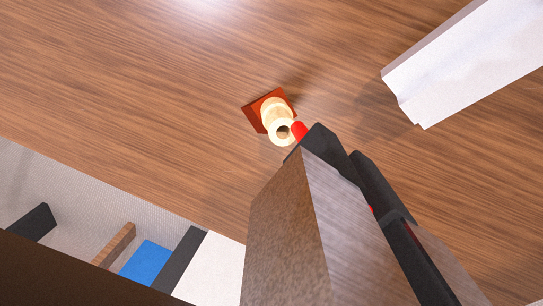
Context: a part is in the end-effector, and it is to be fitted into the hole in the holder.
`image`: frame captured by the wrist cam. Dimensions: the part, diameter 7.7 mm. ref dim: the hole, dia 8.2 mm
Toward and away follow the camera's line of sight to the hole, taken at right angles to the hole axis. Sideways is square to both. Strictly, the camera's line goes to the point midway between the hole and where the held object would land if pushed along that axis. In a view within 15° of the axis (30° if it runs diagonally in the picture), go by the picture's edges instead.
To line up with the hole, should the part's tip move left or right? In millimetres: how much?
7.8 mm left

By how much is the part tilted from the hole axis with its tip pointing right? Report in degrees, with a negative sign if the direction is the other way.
-1
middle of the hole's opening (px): (283, 132)
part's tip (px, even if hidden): (297, 127)
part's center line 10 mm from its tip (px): (301, 133)
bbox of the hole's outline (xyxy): [276, 125, 290, 139]
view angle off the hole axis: 19 degrees
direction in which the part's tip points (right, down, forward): [-0.10, -0.38, 0.92]
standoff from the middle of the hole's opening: 2.1 mm
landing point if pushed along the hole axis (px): (296, 126)
